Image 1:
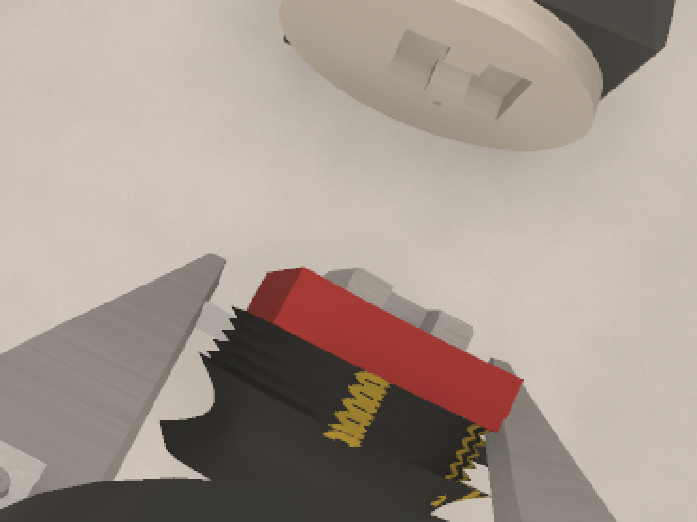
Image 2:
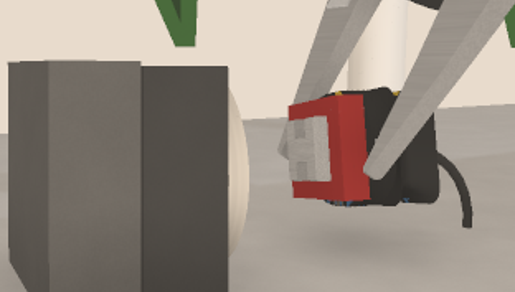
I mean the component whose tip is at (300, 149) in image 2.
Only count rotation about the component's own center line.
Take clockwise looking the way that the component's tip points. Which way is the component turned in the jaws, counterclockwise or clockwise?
Clockwise
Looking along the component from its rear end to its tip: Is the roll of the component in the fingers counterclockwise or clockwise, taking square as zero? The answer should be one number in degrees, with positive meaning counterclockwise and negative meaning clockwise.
-9
